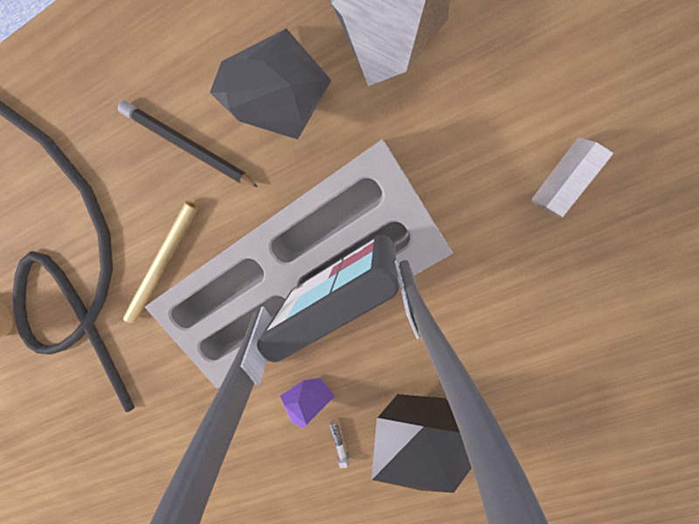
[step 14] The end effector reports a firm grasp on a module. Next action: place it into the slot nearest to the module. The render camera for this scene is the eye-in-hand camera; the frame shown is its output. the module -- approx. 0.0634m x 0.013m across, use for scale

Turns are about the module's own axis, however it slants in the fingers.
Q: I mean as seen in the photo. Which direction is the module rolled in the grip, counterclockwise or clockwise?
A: Counterclockwise

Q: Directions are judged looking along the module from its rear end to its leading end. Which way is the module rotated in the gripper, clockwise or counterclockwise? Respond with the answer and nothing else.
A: Counterclockwise

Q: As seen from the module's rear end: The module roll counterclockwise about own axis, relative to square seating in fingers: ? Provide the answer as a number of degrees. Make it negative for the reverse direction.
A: +12.3

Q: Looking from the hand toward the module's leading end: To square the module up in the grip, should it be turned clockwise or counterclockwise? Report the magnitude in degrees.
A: Clockwise, 12.3°
